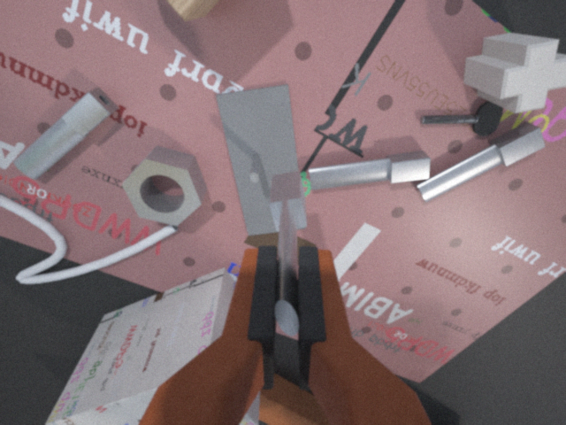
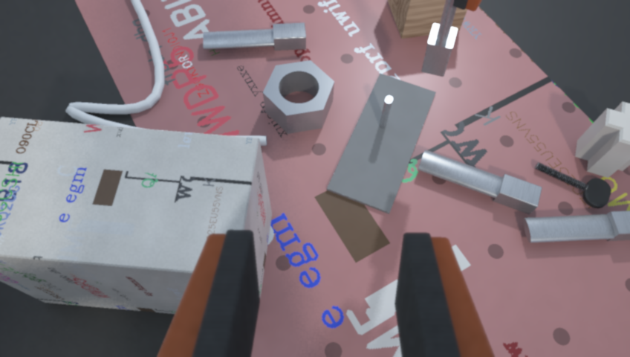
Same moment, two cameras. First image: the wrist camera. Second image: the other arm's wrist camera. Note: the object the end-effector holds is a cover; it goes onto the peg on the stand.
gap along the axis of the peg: 30 mm
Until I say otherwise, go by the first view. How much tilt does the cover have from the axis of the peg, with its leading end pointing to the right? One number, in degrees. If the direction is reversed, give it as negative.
2
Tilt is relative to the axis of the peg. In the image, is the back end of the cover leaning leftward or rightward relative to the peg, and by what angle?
Leftward, 2°
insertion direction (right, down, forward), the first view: [-0.02, -0.53, 0.85]
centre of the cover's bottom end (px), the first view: (288, 186)
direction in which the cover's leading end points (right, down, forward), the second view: [0.03, 0.45, 0.89]
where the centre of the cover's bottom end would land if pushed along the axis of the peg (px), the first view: (286, 158)
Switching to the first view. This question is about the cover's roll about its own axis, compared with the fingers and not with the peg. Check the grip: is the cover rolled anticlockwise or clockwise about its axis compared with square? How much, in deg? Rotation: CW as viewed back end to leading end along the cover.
anticlockwise, 12°
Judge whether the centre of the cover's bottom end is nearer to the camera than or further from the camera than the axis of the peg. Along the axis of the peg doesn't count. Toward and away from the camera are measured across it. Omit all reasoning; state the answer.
nearer
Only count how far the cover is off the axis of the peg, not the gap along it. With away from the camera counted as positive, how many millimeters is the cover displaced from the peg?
-11 mm
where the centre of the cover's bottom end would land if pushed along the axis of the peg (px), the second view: (423, 99)
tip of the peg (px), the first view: (254, 177)
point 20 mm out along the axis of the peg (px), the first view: (252, 196)
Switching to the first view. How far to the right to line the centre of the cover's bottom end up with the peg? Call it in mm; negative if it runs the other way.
-17
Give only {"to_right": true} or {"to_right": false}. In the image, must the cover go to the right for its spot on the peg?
{"to_right": false}
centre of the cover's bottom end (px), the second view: (434, 64)
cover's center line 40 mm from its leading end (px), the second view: (450, 7)
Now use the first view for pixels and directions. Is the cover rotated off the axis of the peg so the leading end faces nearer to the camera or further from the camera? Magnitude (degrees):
nearer, 2°
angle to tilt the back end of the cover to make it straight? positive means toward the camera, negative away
+2°
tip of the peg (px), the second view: (388, 99)
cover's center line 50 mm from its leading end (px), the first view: (287, 267)
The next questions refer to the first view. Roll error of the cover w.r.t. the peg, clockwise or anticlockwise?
anticlockwise
